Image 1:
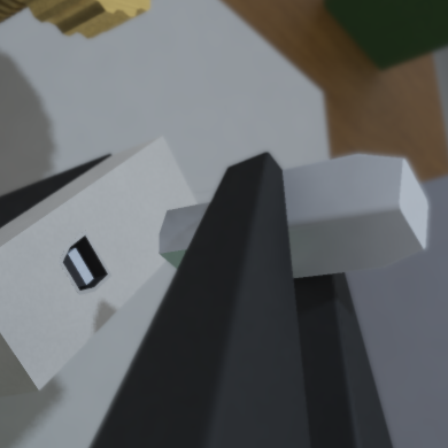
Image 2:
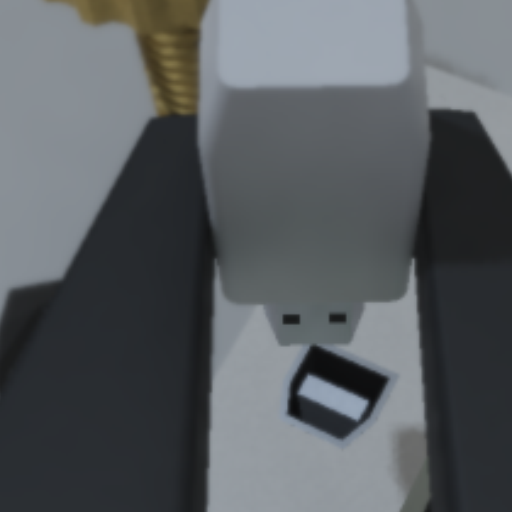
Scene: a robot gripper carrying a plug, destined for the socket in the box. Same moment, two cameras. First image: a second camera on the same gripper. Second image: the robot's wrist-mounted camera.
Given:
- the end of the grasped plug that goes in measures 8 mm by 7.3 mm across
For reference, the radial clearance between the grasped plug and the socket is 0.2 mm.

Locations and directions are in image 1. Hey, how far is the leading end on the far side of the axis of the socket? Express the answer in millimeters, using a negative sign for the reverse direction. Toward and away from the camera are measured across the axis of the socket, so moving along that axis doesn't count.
-1.5
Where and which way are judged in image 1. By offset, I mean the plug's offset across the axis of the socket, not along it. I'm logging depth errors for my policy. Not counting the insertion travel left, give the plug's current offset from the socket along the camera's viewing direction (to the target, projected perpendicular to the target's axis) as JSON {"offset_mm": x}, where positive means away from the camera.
{"offset_mm": -1.5}
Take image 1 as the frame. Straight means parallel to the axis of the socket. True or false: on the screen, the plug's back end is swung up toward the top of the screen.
False
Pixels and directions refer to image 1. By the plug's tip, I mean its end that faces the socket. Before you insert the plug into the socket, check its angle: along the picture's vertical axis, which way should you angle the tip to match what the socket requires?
Down
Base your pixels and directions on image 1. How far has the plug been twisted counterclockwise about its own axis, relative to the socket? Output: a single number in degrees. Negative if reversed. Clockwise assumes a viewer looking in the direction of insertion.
28
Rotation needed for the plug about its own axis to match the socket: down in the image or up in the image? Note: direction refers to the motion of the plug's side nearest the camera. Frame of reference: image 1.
Up
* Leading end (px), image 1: x=174, y=243
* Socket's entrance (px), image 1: x=84, y=265
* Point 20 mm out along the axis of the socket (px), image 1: x=172, y=240
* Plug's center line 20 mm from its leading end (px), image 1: x=284, y=225
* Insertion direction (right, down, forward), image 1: [-0.85, 0.22, 0.47]
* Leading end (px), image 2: x=313, y=303
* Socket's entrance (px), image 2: x=332, y=393
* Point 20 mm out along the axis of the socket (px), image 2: x=322, y=295
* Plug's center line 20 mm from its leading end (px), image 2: x=313, y=186
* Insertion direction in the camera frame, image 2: [0.06, 0.51, 0.86]
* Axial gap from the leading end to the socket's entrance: 21.4 mm
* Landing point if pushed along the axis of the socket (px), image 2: x=325, y=408
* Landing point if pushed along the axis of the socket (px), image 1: x=79, y=270
